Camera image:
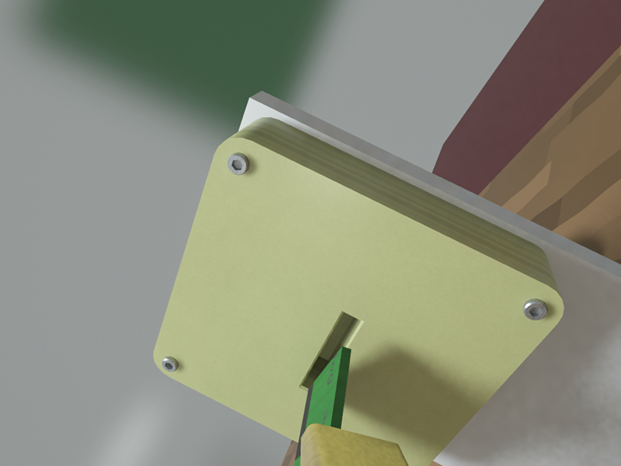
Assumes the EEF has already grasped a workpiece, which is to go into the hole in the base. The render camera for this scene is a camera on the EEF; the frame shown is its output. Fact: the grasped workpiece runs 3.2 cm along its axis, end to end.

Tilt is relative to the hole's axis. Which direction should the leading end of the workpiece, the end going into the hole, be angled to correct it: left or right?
right
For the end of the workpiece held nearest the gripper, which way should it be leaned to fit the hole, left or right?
left
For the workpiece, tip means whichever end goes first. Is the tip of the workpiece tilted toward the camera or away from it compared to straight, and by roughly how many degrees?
Toward the camera, 18°
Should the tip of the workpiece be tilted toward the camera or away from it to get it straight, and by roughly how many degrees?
Away from the camera, 18°
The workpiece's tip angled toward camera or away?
toward
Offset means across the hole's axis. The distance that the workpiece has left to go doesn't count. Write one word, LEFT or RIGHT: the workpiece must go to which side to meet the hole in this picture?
LEFT
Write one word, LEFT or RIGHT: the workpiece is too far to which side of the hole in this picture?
RIGHT
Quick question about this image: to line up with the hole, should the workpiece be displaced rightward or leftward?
It should be displaced leftward.
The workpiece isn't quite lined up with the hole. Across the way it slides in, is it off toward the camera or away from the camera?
away
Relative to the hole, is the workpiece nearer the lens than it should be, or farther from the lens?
Farther
